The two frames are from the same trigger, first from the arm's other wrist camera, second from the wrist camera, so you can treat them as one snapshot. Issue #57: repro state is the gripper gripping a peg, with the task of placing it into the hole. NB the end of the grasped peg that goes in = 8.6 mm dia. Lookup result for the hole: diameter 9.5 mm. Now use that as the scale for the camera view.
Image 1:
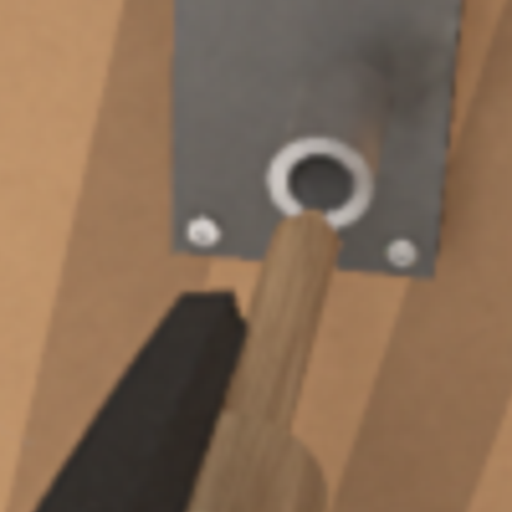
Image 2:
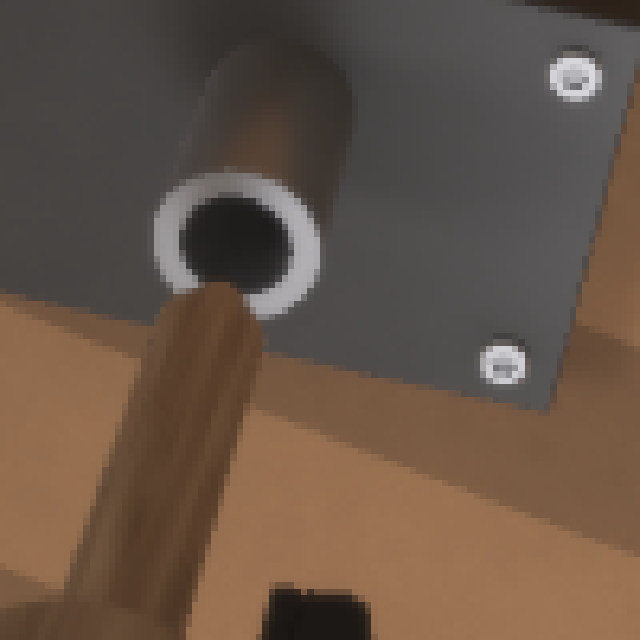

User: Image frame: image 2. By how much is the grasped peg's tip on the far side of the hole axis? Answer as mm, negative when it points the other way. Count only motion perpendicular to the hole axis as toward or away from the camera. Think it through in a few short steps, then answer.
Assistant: Image 2: tip at x=220, y=301, hole at x=236, y=246
Image 1: tip at x=312, y=221, hole at x=320, y=184
Let g be the gap along the axis, d the offset away from image 2's camera, and s the offset to the right in image 2
s ≈ 0.1 mm
In image 2 it looks 4.5 mm out along the axis: 0.52 g + 0.85 d = 4.5
In image 1 it looks 0.4 mm across the axis (right is positive): -0.99 d + 0.1 s = 0.4
Solving: g = 9.3 mm, d = -0.4 mm
=> -0.4
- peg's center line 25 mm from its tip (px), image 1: x=277, y=334
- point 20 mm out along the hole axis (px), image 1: x=295, y=265
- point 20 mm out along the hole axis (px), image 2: x=194, y=378
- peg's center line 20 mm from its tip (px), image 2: x=175, y=443
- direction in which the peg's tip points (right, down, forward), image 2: [0.00, -0.41, 0.91]
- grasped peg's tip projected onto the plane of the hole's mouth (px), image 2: x=238, y=242
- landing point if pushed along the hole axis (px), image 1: x=323, y=185
